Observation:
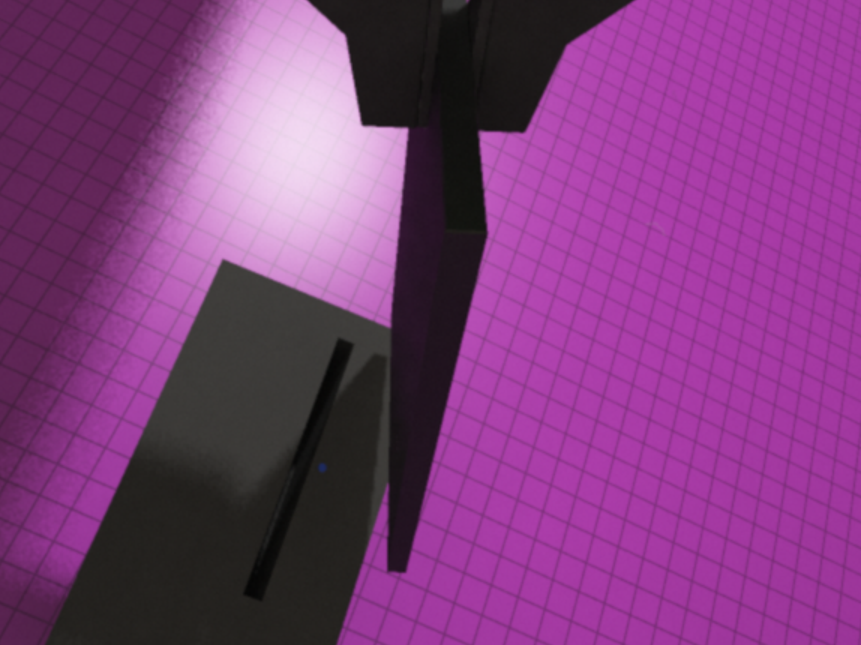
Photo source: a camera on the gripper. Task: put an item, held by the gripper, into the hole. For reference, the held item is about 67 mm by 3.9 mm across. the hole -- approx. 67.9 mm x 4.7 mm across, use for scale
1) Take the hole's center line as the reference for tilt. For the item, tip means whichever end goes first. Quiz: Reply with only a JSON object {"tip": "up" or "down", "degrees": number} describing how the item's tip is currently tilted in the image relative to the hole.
{"tip": "down", "degrees": 17}

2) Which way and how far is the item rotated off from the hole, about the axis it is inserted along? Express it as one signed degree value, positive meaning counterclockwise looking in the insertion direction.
+14°

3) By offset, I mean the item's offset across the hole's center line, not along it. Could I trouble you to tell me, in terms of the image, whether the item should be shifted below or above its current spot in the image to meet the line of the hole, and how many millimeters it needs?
Below, 5.3 mm

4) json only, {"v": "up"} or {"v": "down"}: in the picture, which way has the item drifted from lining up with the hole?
{"v": "up"}

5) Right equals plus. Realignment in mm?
-18.5 mm

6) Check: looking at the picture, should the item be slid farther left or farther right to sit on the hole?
Farther left

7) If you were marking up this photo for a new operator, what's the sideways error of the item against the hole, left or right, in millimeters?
Right, 18.5 mm

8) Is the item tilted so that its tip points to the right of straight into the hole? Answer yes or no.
yes
